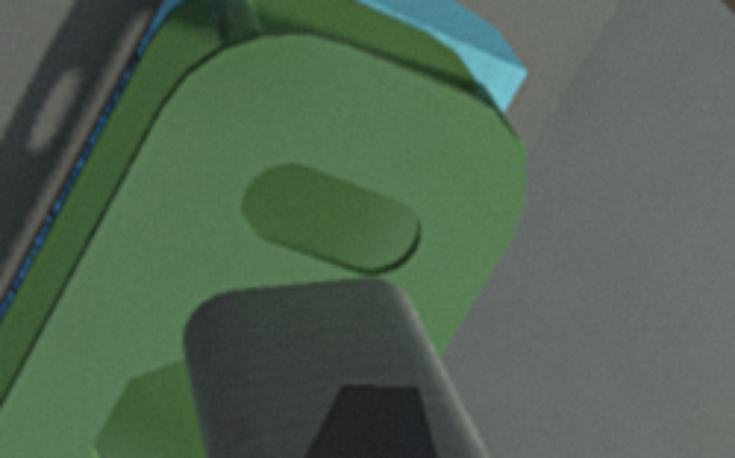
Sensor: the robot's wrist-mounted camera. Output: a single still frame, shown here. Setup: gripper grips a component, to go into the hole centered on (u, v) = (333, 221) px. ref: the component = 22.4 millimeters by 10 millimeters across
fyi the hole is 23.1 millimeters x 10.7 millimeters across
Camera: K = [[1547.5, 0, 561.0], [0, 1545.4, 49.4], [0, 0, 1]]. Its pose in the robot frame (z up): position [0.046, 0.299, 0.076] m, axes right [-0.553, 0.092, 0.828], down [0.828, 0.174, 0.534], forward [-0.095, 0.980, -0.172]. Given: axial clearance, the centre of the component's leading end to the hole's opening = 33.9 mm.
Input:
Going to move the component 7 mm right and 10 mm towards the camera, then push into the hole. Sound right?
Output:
No. That move goes the wrong way. Tilt the component's rear end 4 degrees away from the camera, pivoting on its leading end. Turn it 27 degrees clockwise, as seen from its rear end. Shift the component 7 mm right and 10 mm away from the camera. Then guide it straight in.

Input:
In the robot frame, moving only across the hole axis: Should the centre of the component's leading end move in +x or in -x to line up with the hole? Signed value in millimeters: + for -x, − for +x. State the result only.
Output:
0

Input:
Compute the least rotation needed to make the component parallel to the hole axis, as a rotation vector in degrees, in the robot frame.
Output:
[-2, 2, 3]

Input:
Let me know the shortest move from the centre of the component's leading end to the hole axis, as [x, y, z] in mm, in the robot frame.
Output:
[0.3, 7.6, 9.4]
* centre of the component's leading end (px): (300, 330)
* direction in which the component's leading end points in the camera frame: [-0.32, -0.32, 0.89]
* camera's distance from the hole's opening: 18.8 cm
